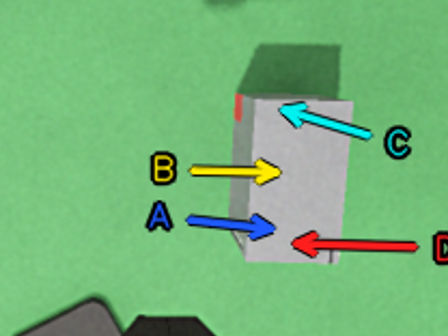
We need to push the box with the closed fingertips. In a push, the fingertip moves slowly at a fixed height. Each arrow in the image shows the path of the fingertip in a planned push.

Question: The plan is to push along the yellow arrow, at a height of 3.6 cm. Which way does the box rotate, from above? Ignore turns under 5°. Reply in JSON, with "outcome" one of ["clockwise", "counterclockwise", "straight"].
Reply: {"outcome": "straight"}

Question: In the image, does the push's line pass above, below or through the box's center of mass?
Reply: Through it

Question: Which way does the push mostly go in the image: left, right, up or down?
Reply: right

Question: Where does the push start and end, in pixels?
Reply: From (193, 170) to (275, 172)
